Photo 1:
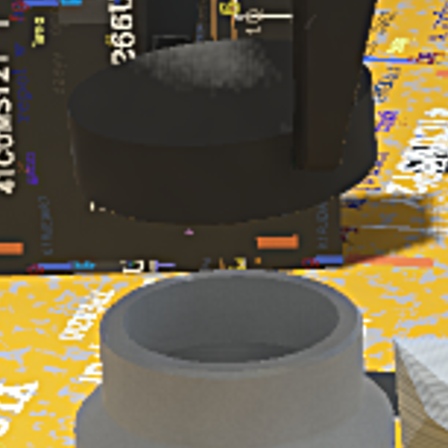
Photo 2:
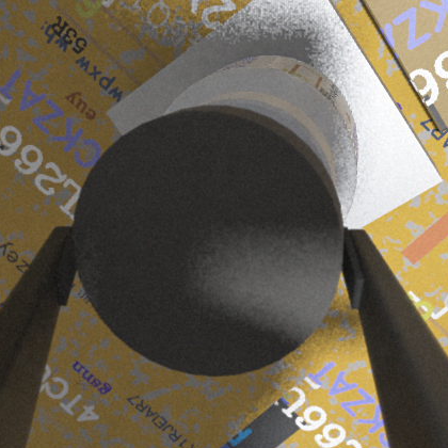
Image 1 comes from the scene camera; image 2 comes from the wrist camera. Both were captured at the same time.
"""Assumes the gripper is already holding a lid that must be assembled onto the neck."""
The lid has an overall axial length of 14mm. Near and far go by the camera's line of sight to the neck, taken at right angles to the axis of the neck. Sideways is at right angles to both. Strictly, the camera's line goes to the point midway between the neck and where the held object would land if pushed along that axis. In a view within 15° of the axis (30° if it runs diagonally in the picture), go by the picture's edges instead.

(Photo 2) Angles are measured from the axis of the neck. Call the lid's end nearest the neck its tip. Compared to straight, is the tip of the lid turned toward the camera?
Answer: No
